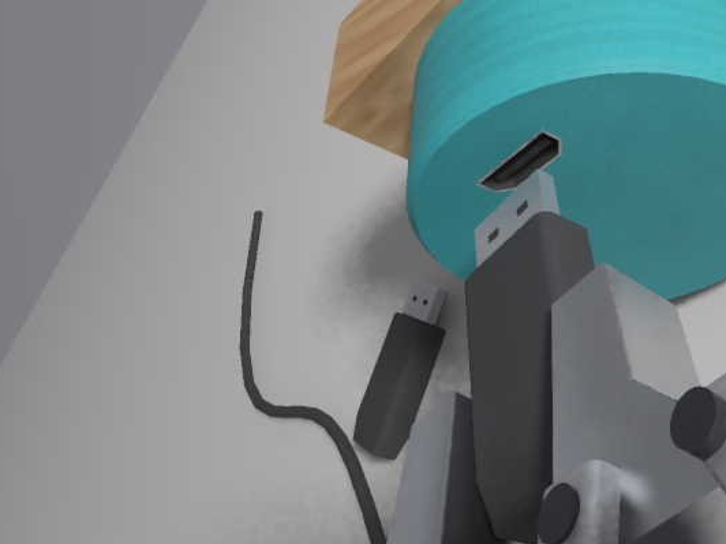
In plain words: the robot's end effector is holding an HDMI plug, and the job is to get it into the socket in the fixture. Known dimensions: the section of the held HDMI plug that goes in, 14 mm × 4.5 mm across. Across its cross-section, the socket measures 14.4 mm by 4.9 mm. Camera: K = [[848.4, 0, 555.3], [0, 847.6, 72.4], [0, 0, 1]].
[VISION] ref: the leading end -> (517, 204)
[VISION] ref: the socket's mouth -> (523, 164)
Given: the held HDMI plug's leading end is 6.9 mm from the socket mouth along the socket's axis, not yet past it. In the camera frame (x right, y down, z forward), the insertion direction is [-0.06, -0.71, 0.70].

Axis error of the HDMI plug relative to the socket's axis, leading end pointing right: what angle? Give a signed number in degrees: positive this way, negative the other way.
-4.0

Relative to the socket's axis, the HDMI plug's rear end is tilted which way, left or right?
right

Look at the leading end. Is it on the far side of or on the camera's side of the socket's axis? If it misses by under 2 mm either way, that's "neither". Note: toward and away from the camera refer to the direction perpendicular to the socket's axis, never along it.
neither

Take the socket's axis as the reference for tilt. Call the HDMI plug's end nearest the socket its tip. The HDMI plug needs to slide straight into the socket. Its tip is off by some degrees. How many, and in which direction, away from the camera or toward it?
7.4 degrees, away from the camera.

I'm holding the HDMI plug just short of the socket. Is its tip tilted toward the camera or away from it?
Away from the camera.

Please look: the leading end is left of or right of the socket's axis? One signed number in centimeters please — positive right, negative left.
-0.10

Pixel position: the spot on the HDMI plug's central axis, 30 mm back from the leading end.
(544, 404)

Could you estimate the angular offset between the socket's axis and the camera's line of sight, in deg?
51.7 deg

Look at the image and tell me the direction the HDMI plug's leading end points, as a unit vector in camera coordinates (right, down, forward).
[-0.13, -0.61, 0.78]

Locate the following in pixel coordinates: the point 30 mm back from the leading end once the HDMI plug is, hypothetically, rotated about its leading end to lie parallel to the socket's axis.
(526, 422)

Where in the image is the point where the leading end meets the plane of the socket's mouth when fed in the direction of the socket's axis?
(516, 165)

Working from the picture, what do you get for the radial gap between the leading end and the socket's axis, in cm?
0.10 cm
